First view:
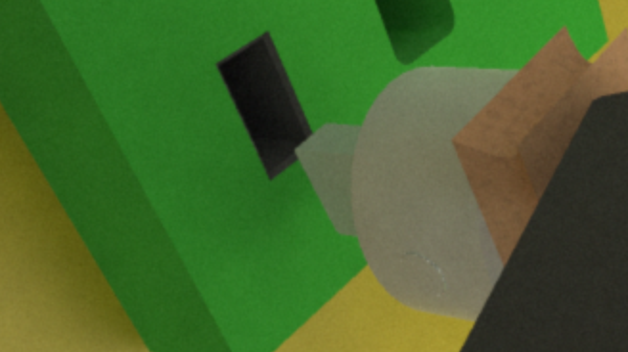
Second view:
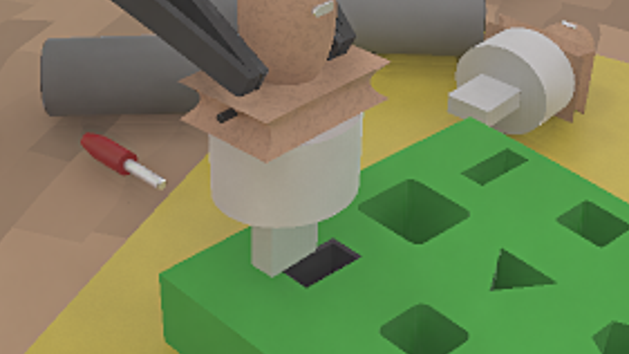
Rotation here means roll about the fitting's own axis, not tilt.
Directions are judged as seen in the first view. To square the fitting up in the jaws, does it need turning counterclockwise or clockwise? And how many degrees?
clockwise, 4 degrees
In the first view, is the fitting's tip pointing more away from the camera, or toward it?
away
